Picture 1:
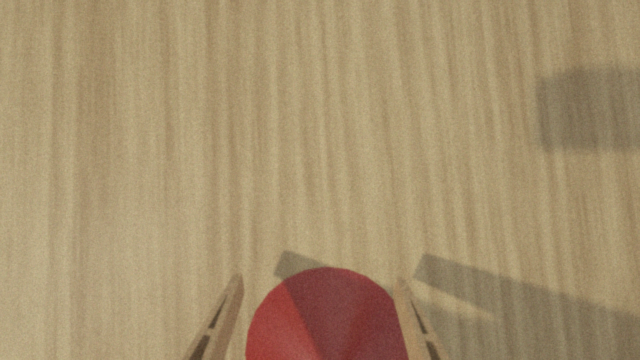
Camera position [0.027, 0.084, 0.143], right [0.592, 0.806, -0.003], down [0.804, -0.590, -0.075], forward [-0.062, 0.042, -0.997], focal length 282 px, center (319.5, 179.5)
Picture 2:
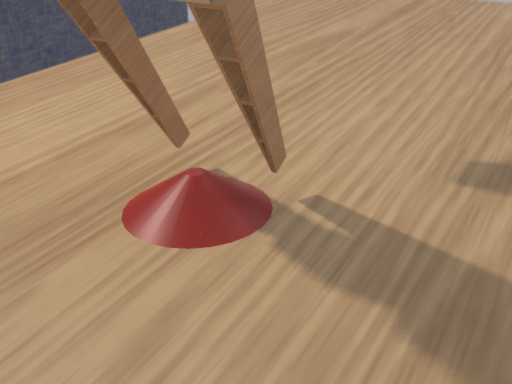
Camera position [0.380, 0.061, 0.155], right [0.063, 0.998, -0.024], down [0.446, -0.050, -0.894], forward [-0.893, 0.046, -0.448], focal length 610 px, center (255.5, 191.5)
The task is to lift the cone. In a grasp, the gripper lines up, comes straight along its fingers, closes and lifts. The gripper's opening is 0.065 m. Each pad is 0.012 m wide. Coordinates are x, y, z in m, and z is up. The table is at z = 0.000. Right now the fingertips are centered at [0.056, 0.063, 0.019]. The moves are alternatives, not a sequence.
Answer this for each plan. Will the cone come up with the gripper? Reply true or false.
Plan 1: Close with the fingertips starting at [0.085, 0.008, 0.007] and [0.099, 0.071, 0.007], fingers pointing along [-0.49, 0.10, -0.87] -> false
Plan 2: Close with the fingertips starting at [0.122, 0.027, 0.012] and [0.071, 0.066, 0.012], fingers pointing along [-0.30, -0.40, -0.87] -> false
